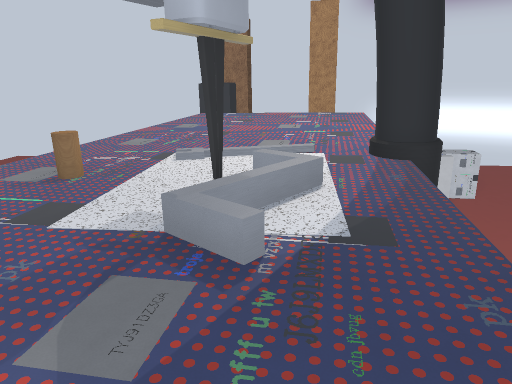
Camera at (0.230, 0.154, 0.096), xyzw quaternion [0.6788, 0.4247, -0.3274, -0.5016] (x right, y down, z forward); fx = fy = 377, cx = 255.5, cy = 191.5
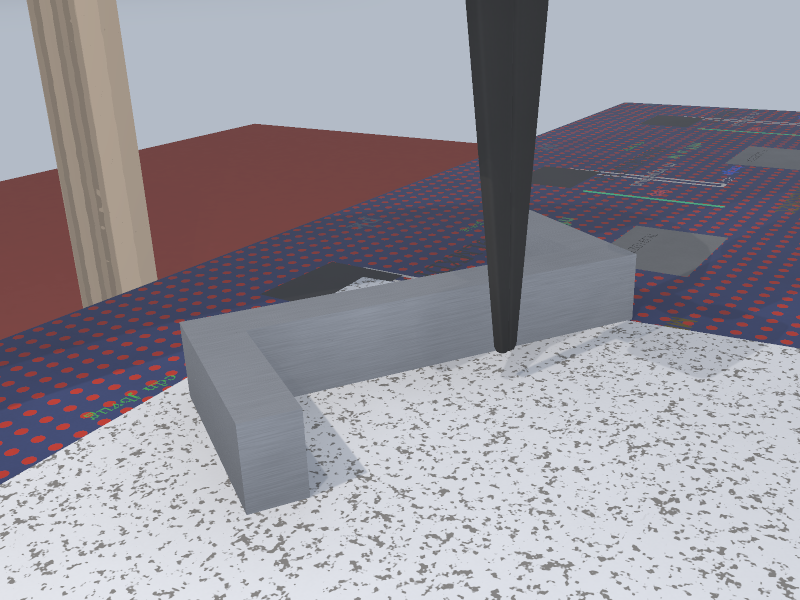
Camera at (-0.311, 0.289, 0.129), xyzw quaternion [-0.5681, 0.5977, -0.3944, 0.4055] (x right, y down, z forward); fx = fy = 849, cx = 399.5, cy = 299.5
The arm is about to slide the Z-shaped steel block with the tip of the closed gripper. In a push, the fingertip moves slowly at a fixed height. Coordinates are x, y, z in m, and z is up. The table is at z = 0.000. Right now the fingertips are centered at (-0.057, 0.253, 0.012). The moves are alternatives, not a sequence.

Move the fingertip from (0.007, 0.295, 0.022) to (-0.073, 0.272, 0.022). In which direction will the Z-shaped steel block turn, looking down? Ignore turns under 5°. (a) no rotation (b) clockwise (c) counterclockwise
c

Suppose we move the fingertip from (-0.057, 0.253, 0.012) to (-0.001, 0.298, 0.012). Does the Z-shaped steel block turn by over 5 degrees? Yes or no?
Yes

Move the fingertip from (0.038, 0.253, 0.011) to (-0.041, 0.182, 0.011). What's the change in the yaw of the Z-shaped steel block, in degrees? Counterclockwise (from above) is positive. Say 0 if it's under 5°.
-26

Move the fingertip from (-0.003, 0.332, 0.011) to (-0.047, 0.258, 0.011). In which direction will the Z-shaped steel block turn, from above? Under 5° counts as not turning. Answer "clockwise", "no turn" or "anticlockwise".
anticlockwise

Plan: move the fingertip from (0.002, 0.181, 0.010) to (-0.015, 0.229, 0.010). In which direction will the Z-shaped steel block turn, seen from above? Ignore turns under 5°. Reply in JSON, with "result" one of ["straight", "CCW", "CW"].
{"result": "straight"}

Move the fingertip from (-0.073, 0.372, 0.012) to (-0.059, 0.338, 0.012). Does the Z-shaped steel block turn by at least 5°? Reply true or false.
false
